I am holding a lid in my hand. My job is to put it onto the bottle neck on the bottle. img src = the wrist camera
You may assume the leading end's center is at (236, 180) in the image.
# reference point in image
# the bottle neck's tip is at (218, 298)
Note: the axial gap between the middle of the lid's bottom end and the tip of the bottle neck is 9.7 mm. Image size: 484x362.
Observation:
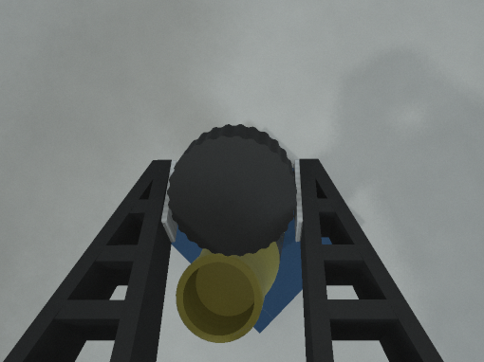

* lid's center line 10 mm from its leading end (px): (232, 196)
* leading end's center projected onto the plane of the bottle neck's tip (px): (241, 179)

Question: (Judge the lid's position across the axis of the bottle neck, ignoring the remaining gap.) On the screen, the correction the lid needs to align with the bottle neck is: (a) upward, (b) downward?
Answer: (b) downward

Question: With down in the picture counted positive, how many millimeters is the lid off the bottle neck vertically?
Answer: -32.1 mm

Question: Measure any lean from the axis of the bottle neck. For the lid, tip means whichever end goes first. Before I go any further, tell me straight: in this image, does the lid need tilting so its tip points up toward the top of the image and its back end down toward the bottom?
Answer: No

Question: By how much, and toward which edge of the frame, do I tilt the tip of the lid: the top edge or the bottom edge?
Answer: 18° toward the bottom edge
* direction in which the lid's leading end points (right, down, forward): [0.02, -0.27, 0.96]
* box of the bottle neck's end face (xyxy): [177, 256, 260, 341]
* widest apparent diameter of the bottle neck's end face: 86 px
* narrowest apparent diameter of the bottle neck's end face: 83 px

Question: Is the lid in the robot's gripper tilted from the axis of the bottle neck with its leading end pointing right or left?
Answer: left

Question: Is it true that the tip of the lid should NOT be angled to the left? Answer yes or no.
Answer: yes
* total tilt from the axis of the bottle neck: 19 degrees
